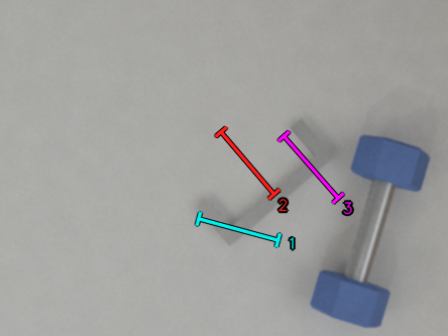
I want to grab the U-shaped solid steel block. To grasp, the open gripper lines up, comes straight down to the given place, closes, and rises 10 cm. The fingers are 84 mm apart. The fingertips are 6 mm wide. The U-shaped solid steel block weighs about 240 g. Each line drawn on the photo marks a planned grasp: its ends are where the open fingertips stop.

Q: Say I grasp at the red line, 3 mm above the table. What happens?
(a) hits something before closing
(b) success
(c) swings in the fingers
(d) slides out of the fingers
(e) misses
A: a
